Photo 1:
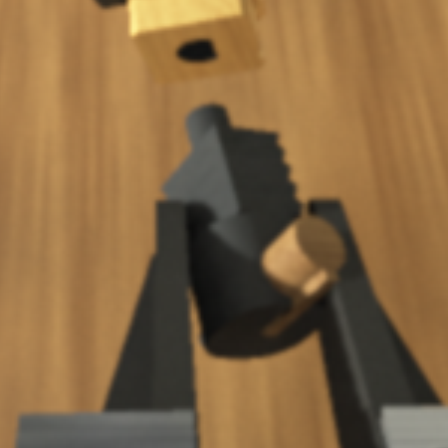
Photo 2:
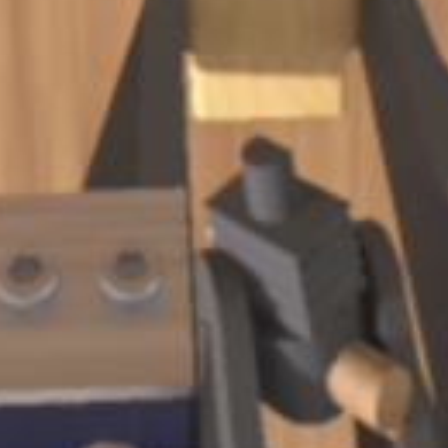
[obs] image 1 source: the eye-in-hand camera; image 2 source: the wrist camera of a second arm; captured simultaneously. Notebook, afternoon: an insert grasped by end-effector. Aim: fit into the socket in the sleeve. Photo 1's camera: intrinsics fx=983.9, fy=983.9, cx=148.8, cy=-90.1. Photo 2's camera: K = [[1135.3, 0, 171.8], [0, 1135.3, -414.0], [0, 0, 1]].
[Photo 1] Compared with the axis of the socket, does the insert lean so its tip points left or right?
Left
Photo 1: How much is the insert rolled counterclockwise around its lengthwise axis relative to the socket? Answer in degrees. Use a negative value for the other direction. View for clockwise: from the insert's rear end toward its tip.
-42
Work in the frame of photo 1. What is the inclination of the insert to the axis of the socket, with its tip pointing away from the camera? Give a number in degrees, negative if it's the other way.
8
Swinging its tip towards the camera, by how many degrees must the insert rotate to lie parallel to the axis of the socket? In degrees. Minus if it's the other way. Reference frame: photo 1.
8
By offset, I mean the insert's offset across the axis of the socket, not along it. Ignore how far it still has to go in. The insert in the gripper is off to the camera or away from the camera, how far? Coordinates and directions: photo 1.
To the camera, 1 mm.
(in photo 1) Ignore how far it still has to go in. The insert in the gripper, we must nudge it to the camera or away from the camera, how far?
Away from the camera, 1 mm.
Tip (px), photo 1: (206, 116)
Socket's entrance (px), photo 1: (200, 51)
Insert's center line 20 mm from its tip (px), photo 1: (240, 238)
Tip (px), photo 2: (265, 150)
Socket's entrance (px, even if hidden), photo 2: (263, 65)
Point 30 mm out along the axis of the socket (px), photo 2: (263, 255)
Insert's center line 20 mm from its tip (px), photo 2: (292, 285)
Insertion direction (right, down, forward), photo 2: [-0.02, -0.96, -0.27]
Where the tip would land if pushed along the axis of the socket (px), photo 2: (265, 71)
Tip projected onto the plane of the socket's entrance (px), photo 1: (199, 47)
